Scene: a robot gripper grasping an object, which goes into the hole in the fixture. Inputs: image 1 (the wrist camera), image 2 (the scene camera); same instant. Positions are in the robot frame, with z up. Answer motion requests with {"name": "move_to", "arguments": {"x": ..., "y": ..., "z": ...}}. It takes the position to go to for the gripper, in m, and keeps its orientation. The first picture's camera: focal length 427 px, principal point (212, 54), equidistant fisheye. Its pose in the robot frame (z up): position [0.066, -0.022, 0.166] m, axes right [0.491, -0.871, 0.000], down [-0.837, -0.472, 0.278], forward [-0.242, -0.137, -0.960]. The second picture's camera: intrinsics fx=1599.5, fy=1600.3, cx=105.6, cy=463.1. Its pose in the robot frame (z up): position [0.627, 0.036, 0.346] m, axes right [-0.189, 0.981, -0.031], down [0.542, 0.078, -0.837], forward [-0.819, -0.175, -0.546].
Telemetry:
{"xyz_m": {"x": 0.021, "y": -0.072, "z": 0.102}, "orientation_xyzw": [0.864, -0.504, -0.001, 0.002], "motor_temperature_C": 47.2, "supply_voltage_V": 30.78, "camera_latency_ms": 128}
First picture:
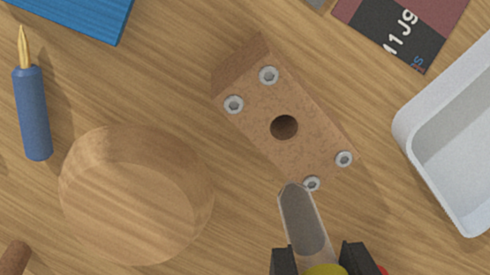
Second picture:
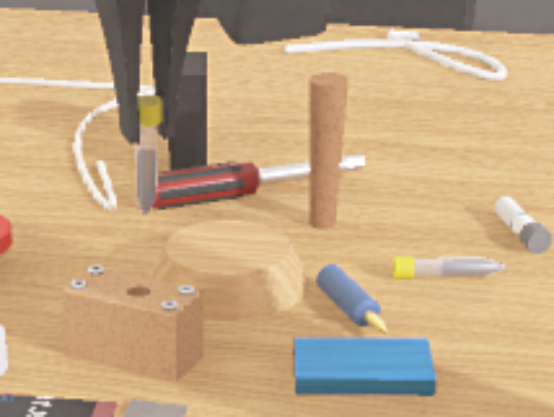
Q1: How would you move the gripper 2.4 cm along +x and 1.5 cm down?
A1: {"name": "move_to", "arguments": {"x": 0.045, "y": -0.072, "z": 0.087}}
